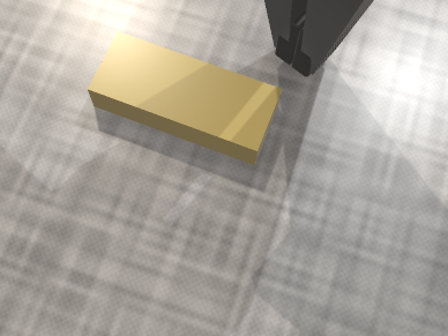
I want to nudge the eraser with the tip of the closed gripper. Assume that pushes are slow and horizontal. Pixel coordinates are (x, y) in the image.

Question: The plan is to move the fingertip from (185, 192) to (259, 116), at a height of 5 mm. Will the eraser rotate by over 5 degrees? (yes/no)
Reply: yes
